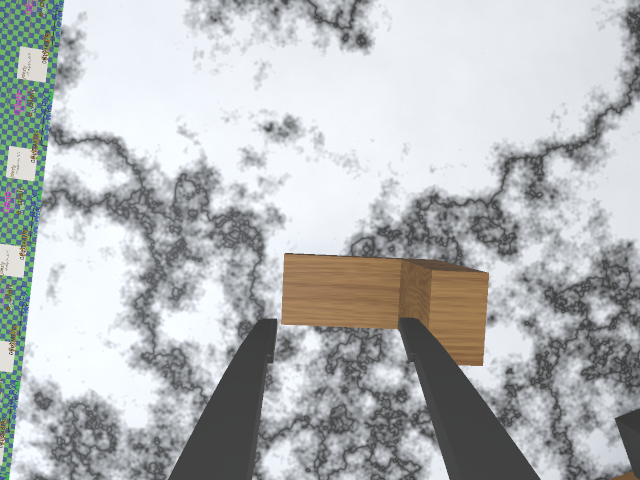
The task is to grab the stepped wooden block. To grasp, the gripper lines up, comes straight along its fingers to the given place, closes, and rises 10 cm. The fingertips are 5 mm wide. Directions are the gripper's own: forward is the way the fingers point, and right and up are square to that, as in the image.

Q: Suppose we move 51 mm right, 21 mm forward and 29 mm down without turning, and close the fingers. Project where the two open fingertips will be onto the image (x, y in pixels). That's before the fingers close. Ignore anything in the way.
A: (384, 331) and (479, 330)

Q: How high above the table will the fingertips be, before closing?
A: 26 mm

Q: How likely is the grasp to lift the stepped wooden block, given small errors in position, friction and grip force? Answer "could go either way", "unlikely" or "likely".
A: likely
